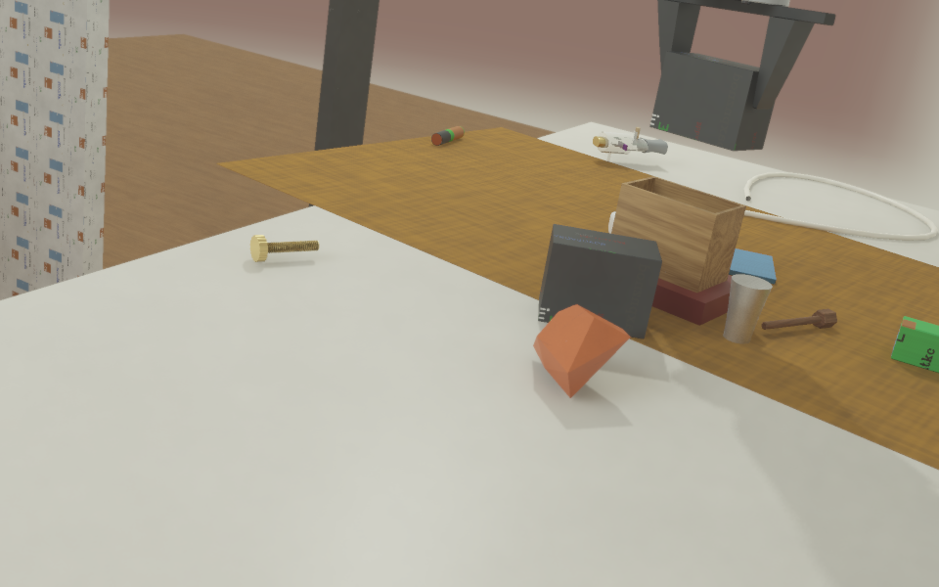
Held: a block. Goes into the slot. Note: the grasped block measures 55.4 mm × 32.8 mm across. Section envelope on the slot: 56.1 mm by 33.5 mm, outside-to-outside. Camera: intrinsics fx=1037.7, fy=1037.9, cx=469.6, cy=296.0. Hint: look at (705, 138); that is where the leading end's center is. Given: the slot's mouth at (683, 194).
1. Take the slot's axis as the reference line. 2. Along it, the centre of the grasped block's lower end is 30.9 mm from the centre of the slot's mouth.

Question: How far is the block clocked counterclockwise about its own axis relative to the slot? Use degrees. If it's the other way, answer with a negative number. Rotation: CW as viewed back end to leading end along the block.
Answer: -5
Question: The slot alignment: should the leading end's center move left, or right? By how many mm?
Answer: 4.5 mm left
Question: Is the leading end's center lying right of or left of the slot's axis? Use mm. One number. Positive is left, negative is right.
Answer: -4.5
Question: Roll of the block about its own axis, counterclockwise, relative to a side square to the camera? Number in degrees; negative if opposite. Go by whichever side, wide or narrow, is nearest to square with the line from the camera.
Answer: -29
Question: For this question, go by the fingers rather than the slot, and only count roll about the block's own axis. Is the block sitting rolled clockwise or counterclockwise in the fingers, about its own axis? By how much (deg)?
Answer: 0 deg
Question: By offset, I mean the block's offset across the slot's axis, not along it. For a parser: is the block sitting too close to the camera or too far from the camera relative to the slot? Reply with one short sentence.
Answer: It is too far from the camera.
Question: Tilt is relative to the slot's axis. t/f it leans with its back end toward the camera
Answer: false
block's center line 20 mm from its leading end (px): (713, 103)
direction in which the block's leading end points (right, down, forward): [-0.16, 0.93, 0.32]
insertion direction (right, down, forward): [-0.15, 0.92, 0.36]
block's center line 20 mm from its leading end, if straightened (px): (713, 103)
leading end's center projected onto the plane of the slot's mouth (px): (693, 190)
